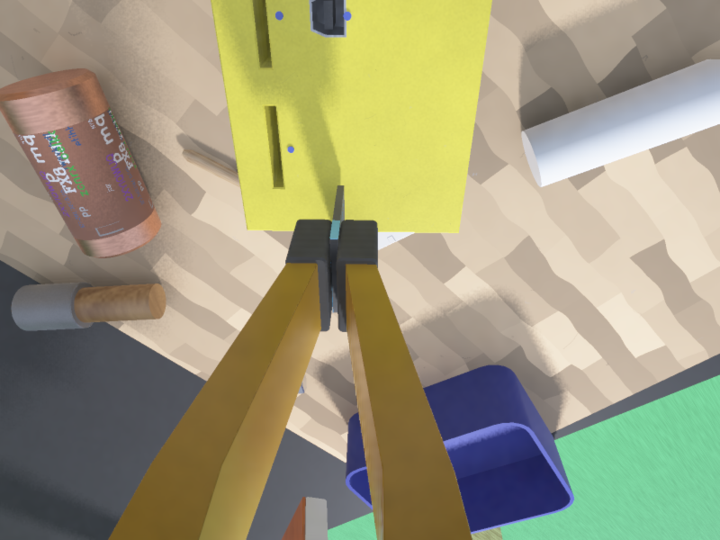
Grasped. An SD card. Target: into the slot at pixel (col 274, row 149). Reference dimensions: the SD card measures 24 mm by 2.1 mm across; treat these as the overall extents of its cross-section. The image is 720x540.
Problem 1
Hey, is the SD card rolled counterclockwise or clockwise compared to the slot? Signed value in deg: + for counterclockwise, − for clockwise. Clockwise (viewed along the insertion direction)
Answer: 0.0
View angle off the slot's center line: 24.3°

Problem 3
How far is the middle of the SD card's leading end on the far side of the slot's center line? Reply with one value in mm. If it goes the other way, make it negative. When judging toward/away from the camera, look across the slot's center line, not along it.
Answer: +16

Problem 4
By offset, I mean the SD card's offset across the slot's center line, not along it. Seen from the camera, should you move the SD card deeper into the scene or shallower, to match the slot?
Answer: Shallower
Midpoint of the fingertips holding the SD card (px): x=337, y=255
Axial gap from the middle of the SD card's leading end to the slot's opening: 2 mm

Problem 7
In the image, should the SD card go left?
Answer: Yes

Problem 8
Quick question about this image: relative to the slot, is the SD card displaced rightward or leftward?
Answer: It's displaced rightward.
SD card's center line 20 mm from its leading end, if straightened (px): x=337, y=255

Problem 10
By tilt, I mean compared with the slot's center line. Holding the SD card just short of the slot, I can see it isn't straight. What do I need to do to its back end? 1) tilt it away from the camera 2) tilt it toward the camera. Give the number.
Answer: 1
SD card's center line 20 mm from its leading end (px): x=337, y=253
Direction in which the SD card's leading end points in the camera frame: [0.02, -0.56, 0.83]
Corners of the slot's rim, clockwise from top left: x=264, y=106, x=275, y=106, x=283, y=188, x=273, y=187
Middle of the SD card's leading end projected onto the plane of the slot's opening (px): x=341, y=216
